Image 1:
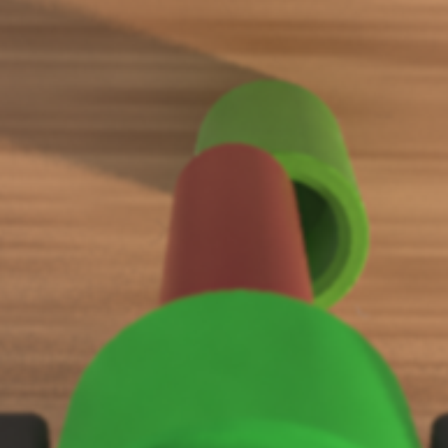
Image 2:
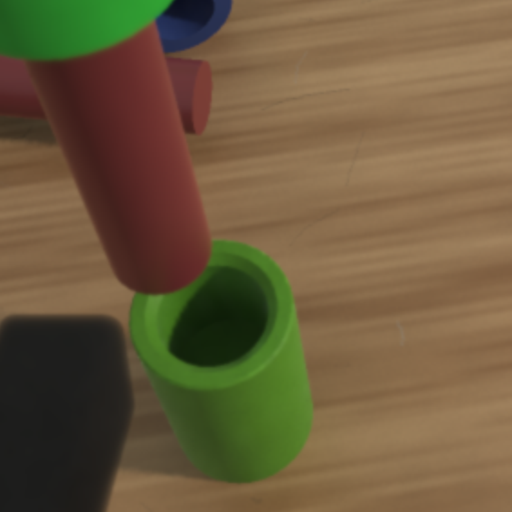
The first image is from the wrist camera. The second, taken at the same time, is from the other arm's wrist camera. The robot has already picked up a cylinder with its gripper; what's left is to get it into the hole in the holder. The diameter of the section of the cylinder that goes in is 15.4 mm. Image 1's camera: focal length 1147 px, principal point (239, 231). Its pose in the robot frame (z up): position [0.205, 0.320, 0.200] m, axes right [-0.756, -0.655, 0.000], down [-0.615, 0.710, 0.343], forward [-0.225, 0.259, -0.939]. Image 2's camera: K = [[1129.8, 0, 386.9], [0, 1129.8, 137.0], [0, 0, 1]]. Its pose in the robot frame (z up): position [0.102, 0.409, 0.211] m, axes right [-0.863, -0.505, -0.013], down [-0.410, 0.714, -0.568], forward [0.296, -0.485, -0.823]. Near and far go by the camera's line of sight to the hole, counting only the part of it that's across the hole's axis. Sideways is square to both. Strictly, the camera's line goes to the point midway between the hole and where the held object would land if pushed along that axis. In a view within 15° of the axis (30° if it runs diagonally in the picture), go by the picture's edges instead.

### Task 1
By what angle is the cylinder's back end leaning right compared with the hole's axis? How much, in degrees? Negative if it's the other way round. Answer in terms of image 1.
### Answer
0.6
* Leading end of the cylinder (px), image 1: (233, 200)
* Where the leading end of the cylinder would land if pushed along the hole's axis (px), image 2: (168, 271)
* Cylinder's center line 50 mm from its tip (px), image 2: (87, 33)
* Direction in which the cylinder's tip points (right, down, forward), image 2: [0.00, 0.57, 0.82]
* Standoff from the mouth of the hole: 6.9 mm
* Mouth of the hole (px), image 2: (211, 310)
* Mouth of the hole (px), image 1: (277, 240)
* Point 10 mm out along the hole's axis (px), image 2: (201, 280)
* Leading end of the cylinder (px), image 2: (160, 249)
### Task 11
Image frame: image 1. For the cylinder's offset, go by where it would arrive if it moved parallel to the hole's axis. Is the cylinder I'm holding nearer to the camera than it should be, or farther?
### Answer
It's nearer than it should be.
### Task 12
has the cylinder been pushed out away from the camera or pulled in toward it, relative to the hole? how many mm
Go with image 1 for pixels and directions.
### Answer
pulled in toward the camera, 8.3 mm
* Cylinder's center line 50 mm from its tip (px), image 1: (237, 381)
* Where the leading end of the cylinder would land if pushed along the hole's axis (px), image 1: (234, 184)
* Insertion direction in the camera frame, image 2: [0.01, 0.57, 0.82]
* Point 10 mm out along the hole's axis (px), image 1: (279, 268)
